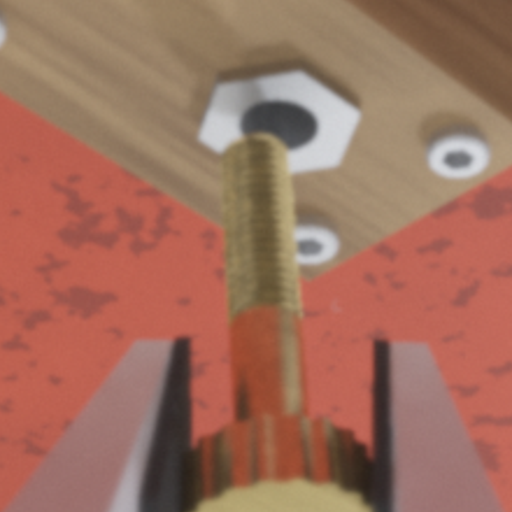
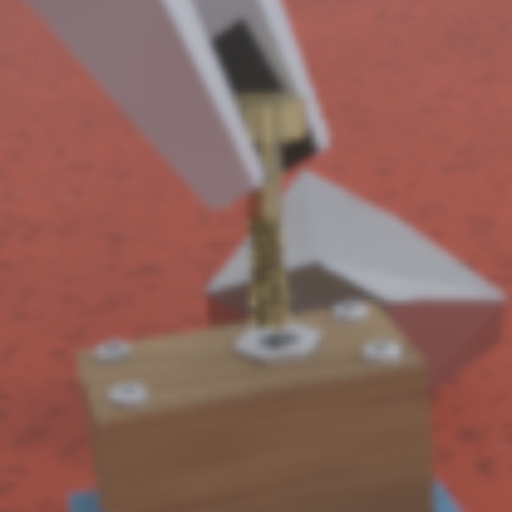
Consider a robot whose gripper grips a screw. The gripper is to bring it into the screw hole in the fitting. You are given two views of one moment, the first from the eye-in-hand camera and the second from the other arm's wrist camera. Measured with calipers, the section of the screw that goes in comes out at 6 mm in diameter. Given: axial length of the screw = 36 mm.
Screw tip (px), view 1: (254, 154)
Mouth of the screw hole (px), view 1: (279, 126)
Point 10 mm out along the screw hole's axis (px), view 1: (274, 217)
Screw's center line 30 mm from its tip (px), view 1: (274, 464)
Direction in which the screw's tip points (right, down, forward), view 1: [-0.10, -0.70, 0.71]
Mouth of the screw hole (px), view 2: (278, 340)
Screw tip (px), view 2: (270, 325)
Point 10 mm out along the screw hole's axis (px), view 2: (272, 281)
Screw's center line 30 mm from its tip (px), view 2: (261, 136)
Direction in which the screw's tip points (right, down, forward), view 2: [0.05, 0.96, 0.28]
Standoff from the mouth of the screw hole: 3 mm
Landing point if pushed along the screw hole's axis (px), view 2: (272, 344)
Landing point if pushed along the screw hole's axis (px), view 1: (256, 126)

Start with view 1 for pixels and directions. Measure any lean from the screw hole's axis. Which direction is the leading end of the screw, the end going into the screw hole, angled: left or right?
left

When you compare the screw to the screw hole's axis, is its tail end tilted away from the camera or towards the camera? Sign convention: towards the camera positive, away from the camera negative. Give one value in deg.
1

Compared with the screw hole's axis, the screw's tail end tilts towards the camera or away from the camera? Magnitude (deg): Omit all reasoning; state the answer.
Towards, 1°

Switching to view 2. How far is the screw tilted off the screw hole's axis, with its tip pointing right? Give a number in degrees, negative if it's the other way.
-3
